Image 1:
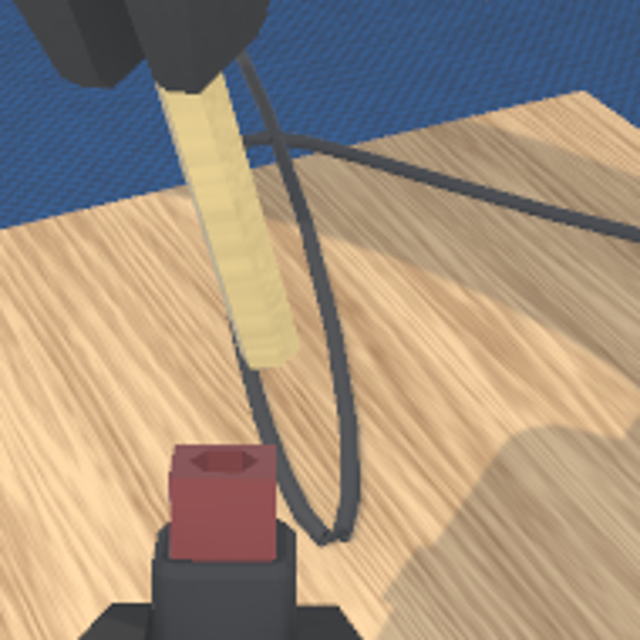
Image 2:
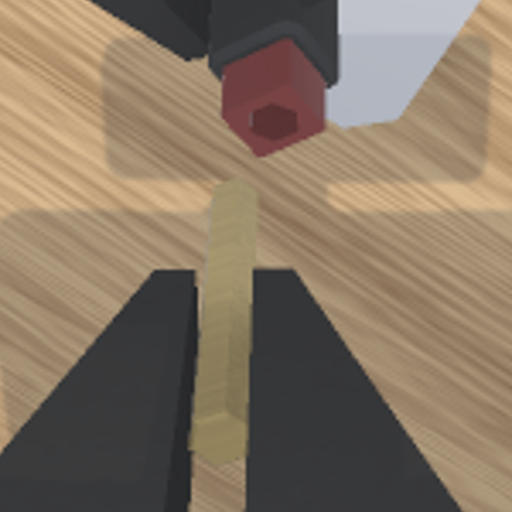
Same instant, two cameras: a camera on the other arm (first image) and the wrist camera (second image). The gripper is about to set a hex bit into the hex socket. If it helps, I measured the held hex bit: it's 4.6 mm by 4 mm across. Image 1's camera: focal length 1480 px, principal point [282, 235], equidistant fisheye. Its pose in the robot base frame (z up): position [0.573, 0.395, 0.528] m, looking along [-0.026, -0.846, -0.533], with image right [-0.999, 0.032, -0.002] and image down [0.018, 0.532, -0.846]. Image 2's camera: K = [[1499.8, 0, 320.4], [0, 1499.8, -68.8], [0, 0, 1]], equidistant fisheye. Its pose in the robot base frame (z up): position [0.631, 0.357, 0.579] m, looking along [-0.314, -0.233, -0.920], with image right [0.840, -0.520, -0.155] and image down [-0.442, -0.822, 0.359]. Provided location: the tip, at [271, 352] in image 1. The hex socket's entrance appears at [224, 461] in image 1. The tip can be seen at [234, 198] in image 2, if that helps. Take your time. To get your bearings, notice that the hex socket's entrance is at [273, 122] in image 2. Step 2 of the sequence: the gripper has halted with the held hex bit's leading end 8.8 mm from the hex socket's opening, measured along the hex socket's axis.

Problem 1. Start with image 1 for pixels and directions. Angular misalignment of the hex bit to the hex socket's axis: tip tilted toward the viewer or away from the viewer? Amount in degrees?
Away, 21°

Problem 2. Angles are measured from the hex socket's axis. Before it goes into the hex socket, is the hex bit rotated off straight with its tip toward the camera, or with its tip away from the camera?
It's rotated with its tip away from the camera.

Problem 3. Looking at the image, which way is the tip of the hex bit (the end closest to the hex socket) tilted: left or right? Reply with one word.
right

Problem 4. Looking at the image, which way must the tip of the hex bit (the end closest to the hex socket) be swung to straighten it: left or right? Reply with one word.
left

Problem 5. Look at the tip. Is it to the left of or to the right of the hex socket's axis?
Right

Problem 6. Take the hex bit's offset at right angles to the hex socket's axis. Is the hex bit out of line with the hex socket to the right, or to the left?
right

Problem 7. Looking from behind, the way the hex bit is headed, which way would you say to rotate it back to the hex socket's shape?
Counterclockwise.

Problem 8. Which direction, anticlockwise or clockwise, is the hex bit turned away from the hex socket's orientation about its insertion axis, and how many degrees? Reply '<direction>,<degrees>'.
clockwise,12
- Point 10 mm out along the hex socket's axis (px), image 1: [222, 332]
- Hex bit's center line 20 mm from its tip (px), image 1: [199, 114]
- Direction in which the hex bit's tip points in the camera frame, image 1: [0.23, 0.81, 0.54]
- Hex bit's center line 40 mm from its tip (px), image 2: [220, 436]
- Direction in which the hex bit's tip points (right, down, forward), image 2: [-0.03, -0.23, 0.97]
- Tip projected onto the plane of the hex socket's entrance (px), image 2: [236, 130]
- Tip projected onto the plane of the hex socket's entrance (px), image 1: [271, 466]
